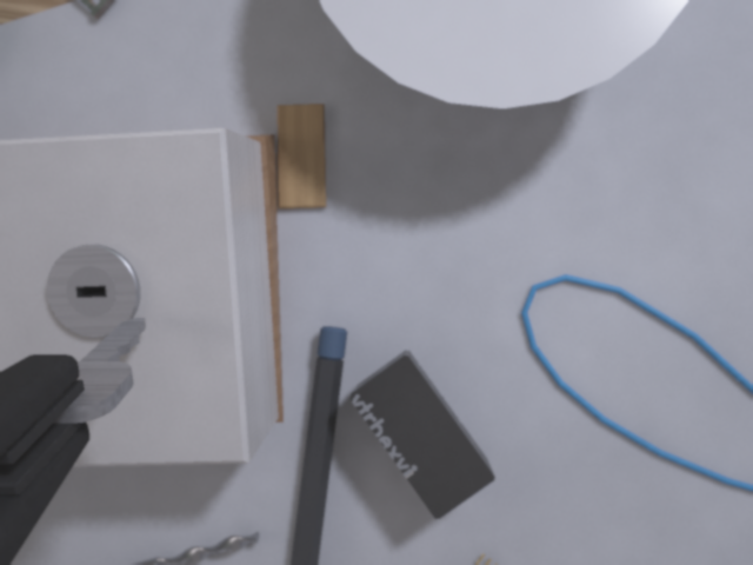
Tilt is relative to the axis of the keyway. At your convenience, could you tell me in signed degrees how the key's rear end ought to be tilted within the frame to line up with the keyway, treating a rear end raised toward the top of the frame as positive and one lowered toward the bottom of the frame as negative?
+11.2°
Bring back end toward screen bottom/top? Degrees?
Toward screen top, 11.2°
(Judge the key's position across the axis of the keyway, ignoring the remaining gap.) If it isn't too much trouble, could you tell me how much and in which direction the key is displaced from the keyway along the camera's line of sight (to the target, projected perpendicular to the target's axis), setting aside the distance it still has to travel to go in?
10.4 mm toward the camera
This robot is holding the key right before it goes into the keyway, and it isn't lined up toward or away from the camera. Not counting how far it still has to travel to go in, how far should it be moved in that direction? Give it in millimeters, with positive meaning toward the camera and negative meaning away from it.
-10.4 mm
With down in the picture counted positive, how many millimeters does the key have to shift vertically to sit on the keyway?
-11.6 mm
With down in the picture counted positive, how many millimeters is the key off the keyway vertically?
11.6 mm
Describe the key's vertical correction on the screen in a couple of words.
Move it up
